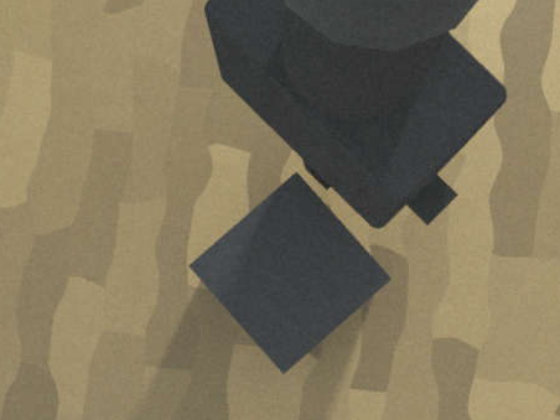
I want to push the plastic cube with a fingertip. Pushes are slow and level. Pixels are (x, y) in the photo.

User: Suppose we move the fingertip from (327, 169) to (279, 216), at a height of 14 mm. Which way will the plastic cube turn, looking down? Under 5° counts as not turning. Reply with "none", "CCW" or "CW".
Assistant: CCW
